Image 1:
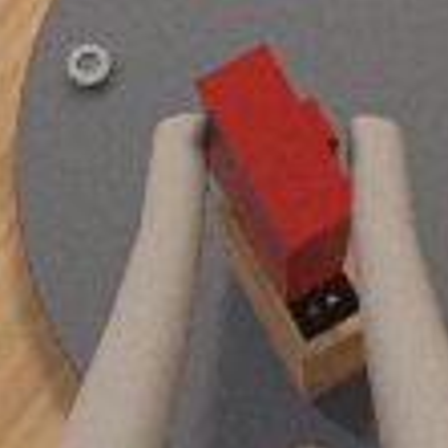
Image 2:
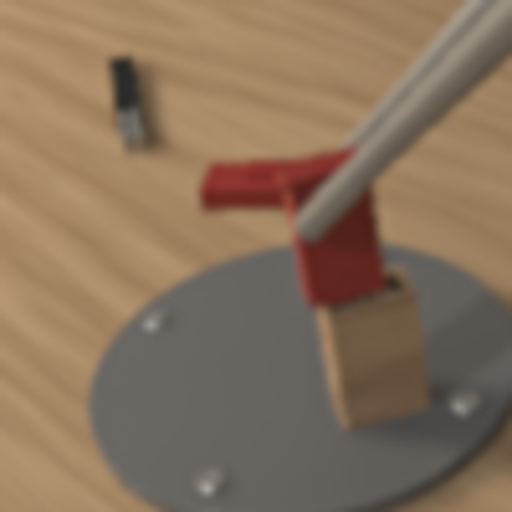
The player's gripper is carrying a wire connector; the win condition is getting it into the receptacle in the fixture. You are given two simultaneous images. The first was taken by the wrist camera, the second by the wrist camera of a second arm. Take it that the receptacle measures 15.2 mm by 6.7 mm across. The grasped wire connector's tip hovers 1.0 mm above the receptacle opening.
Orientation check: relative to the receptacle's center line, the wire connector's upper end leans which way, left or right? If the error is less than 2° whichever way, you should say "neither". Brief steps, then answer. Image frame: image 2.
Tip at (344, 292)
20 mm back along its center line: (330, 200)
If it were straight, that would be at (330, 202)
The difference has a component of 0.3 px left
At about 5.57 px/mm, that's 0.3 / 5.57 = 0.1 mm
Its upper end leans asin(0.1 / 20) = 0° that way
So: neither

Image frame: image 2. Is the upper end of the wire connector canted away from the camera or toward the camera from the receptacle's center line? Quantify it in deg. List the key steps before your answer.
If it were straight, the wire connector would be seen about 55° from end-on
It's seen about 57° from end-on
Its upper end leans 57 - 55 = 2° away from the camera, so its tip points toward the camera
So: away, 2°

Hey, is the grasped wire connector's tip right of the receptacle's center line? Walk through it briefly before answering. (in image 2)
Tip at (344, 292), receptacle at (364, 290)
Gap along the axis ≈ 1.0 mm
Pushed straight in, it lands at (345, 296)
Its miss has a component of 19.9 px left
Scale that way ≈ 5.25 px/mm
Offset = 19.9 / 5.25 = 3.8 mm
So: no

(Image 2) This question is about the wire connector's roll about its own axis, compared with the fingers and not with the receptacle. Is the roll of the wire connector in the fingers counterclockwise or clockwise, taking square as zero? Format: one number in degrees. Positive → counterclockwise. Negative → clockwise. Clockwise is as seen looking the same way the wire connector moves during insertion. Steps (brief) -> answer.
Across its tip, its midline runs from (307, 303) to (382, 281)
Square in the fingers, that would run from (307, 291) to (383, 292)
So it's rolled about 30° counterclockwise
So: 30

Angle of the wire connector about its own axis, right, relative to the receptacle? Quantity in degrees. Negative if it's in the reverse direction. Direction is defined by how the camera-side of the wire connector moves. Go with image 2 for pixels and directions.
0

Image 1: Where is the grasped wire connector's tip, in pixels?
(276, 221)

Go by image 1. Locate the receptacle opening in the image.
(297, 257)

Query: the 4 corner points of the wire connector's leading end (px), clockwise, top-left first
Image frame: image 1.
(211, 172), (267, 141), (343, 271), (285, 304)

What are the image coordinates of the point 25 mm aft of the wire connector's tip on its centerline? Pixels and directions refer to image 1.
(277, 150)

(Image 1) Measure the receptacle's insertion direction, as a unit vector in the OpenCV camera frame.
[0.01, 0.39, 0.92]

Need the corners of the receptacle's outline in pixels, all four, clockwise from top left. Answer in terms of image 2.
(321, 292), (396, 270), (408, 288), (331, 310)

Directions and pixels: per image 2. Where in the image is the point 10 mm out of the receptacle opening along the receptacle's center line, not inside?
(358, 246)

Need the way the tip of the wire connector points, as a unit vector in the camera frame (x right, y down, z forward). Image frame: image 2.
[0.15, 0.77, 0.62]

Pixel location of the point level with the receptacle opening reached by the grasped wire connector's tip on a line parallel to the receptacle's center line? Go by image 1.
(276, 223)

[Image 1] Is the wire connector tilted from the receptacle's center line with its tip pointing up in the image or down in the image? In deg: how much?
down, 1°

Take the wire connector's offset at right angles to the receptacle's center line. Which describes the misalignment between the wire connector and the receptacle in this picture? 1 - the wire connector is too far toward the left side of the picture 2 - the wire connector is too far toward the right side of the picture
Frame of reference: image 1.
1

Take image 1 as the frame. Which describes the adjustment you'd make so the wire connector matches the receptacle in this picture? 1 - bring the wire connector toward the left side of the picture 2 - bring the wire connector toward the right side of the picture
2

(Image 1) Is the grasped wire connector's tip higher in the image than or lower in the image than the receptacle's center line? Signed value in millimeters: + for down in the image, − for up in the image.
-3.3
